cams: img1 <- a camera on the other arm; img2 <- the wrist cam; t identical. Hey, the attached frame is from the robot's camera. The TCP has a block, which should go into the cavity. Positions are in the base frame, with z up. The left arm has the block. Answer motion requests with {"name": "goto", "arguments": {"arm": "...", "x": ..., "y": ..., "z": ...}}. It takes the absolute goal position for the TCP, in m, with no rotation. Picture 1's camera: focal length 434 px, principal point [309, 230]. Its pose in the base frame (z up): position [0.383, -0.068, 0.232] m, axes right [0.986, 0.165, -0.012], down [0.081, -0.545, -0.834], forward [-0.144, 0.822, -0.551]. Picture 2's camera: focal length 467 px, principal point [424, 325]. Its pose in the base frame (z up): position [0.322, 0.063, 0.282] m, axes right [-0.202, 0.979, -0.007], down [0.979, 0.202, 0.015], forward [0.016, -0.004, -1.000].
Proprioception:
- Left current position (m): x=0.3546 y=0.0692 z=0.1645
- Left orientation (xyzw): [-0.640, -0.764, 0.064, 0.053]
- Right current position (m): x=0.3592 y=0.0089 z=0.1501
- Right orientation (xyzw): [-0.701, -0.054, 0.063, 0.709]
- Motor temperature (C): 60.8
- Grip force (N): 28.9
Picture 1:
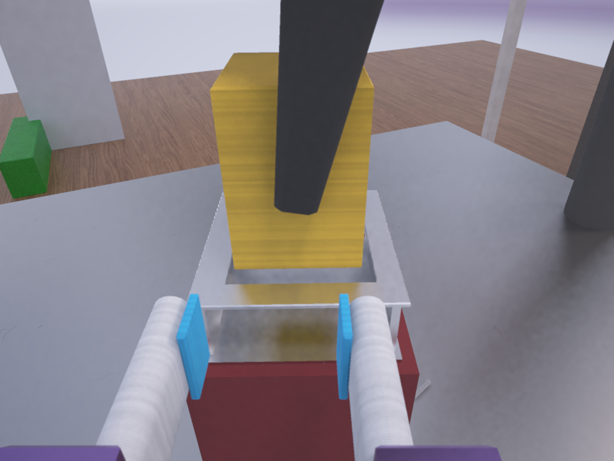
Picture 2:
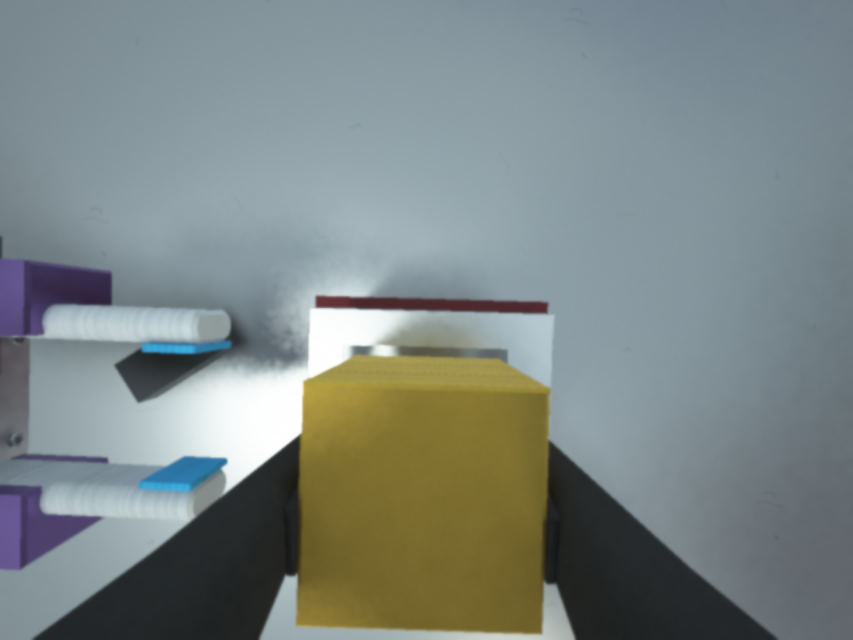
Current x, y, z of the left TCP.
x=0.3546 y=0.0692 z=0.1645

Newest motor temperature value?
60.8 C

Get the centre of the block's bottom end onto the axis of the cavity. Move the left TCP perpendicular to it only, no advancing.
{"name": "goto", "arguments": {"arm": "left", "x": 0.3558, "y": 0.0686, "z": 0.1645}}

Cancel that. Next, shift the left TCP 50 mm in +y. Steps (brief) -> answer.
Now at x=0.3546 y=0.0692 z=0.1645
Move by x=0.0000 y=0.0500 z=0.0000
x: 0.3546 + 0.0000 = 0.3546
y: 0.0692 + 0.0500 = 0.1192
z: 0.1645 + 0.0000 = 0.1645
=> {"name": "goto", "arguments": {"arm": "left", "x": 0.3546, "y": 0.1192, "z": 0.1645}}
